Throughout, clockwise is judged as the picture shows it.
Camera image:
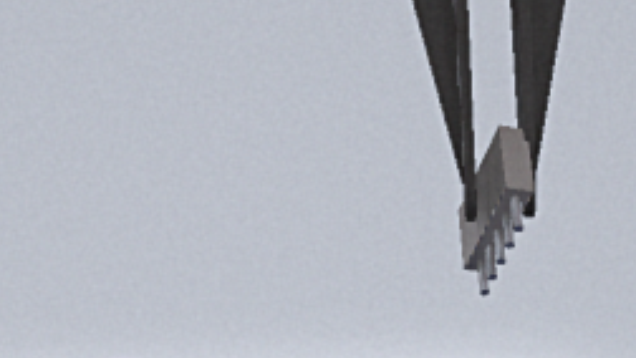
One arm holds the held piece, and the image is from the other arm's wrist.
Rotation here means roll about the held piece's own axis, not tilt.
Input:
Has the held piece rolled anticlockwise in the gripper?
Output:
no
